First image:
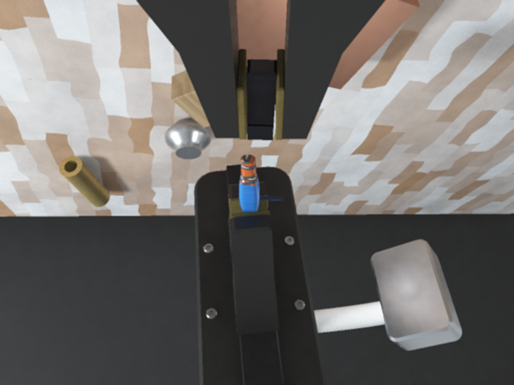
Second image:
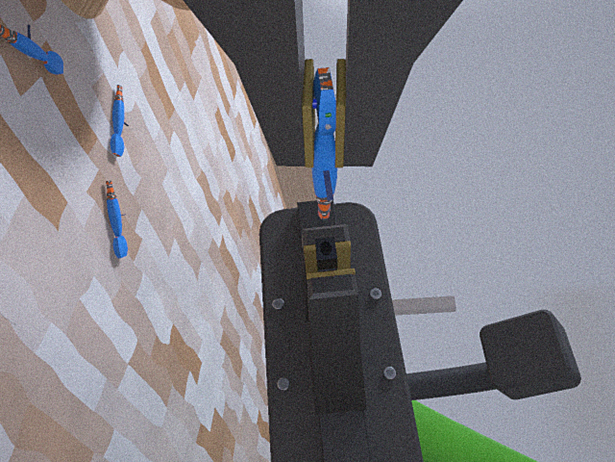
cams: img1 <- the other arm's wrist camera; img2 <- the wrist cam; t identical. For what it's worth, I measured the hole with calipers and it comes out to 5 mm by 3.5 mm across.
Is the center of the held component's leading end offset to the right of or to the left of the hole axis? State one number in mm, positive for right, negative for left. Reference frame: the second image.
-0.1
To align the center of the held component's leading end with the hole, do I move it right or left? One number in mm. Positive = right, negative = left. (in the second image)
0.1
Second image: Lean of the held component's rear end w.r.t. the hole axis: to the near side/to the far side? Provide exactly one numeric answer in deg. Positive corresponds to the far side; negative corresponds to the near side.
-1
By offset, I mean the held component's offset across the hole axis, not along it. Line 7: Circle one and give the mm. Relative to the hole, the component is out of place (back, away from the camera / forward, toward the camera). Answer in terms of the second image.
Back, away from the camera, 3.6 mm
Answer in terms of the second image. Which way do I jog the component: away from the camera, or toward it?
toward
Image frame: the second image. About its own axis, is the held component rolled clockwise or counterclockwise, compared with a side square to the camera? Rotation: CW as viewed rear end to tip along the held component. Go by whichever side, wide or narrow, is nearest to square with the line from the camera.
counterclockwise
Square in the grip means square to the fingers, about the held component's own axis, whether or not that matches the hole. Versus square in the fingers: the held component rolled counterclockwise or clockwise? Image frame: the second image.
counterclockwise
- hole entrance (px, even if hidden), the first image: x=260, y=132
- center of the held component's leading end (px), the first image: x=248, y=158
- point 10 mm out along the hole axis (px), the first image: x=259, y=153
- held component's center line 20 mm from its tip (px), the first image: x=249, y=193
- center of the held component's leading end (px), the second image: x=323, y=213
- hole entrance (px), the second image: x=325, y=248
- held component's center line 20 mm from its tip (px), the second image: x=324, y=166
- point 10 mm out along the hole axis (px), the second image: x=325, y=229
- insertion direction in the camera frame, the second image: [0.07, 0.55, 0.83]
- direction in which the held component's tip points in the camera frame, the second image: [0.04, 0.54, 0.84]
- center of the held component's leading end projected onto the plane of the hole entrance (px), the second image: x=325, y=237
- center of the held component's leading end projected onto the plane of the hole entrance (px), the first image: x=247, y=132
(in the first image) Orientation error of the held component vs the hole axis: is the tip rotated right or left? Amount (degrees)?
1° left
